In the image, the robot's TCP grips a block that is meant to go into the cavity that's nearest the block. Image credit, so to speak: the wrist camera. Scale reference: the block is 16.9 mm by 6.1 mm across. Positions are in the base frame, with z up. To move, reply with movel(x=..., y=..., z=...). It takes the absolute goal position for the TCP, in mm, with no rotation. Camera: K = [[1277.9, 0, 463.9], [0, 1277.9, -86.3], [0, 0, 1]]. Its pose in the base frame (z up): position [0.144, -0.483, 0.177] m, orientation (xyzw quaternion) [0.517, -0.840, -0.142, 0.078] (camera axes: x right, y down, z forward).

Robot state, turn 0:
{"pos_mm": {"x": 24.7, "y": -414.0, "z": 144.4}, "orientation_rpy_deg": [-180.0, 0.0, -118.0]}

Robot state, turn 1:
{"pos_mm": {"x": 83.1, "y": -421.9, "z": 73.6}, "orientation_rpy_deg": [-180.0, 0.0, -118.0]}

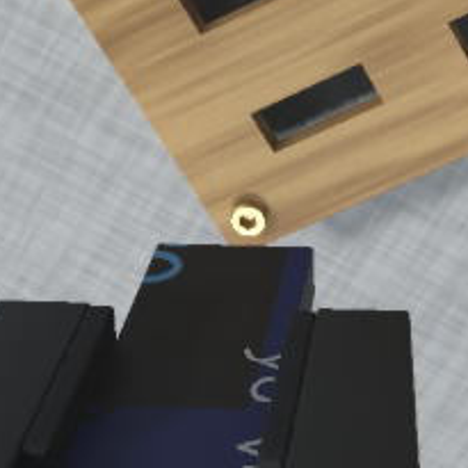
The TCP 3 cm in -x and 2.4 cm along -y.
movel(x=53.1, y=-445.9, z=73.6)

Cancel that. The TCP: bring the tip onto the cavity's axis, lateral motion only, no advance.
movel(x=79.8, y=-424.1, z=73.6)
